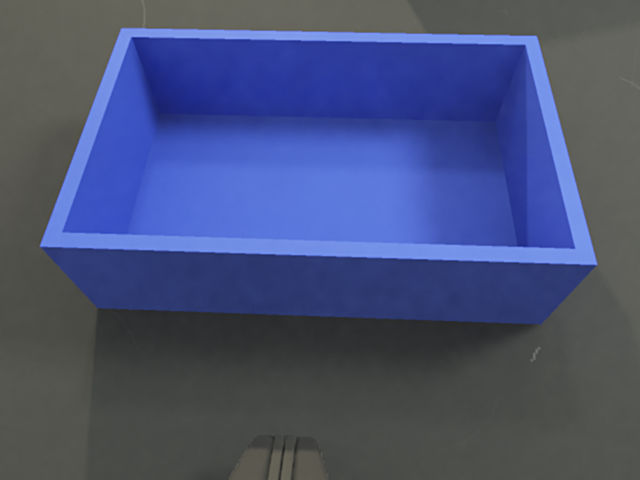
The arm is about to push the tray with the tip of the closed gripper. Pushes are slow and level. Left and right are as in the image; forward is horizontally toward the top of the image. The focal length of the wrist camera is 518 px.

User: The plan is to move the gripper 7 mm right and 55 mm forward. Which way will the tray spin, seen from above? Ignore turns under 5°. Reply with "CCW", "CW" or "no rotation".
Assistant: no rotation

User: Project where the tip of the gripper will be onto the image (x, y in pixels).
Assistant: (315, 238)

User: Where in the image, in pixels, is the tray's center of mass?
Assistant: (321, 179)

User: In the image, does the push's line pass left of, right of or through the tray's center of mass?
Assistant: Through it
